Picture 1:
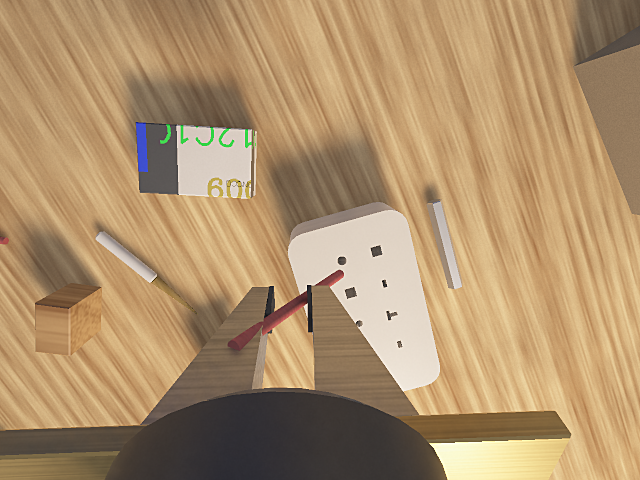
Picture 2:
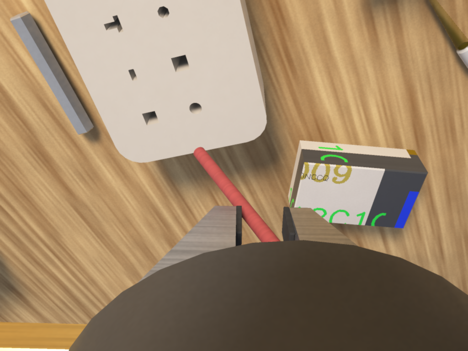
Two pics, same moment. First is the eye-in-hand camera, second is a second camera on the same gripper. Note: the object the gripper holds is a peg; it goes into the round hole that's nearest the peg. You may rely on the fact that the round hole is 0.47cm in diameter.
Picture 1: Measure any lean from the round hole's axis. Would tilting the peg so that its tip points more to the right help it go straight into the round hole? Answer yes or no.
no
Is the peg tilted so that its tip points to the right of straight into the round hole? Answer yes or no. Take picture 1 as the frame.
yes
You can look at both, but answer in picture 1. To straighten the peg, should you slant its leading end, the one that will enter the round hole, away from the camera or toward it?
toward
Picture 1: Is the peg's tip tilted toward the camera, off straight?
No.
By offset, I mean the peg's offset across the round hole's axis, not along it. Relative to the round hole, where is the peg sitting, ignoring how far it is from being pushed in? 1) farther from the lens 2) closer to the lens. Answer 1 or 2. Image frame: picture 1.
2
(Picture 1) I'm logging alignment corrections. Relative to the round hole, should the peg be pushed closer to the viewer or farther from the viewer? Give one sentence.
It should be pushed farther from the viewer.
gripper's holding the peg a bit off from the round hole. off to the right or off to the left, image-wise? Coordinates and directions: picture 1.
to the left
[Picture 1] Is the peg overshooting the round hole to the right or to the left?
left
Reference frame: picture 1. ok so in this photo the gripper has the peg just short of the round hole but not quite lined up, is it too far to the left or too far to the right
too far to the left
